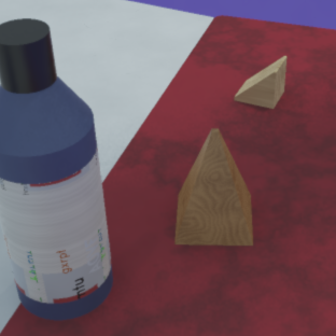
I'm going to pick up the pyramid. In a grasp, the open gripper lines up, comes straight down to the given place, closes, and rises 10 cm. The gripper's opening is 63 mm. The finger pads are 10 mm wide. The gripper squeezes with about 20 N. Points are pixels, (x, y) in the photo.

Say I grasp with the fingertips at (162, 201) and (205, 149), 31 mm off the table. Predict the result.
It slips out as the fingers close.
